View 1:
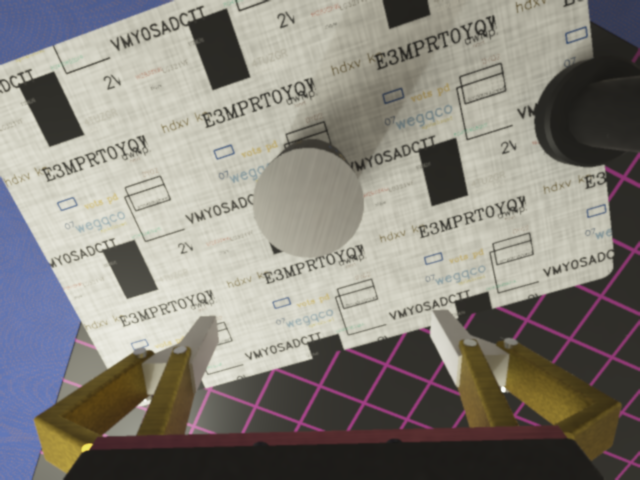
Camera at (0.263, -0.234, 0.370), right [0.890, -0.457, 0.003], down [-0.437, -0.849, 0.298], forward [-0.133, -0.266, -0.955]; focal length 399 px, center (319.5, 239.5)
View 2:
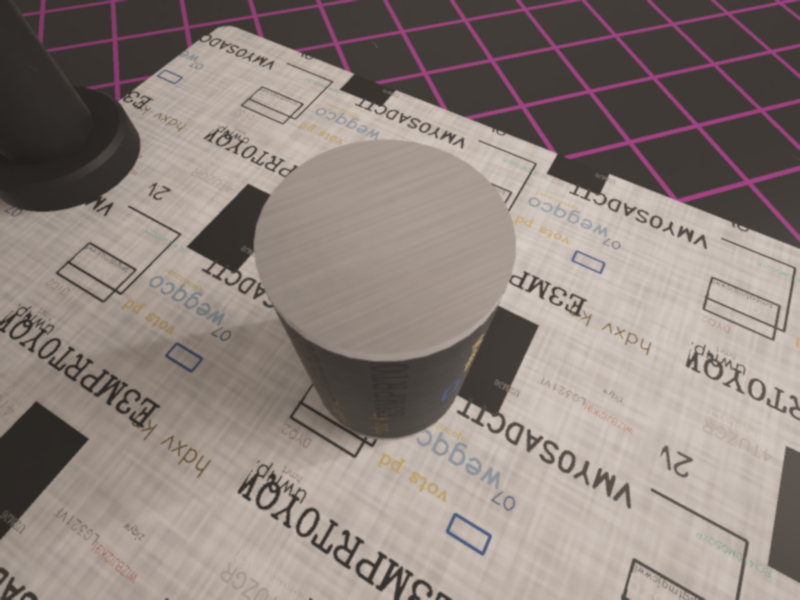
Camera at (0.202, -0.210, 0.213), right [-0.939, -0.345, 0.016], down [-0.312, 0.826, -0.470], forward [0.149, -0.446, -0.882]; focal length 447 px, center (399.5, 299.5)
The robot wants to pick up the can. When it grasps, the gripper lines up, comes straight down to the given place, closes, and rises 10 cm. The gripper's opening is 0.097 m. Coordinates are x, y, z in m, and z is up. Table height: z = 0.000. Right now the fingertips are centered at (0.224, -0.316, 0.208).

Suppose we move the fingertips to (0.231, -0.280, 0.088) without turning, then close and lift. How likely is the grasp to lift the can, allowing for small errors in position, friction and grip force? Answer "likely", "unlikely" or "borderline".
likely

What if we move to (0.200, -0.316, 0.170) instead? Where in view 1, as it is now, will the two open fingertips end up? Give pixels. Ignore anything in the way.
(197, 311) and (372, 307)

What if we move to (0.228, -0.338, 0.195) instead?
(255, 346) and (449, 341)

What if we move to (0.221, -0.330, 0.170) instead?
(243, 315) and (417, 310)
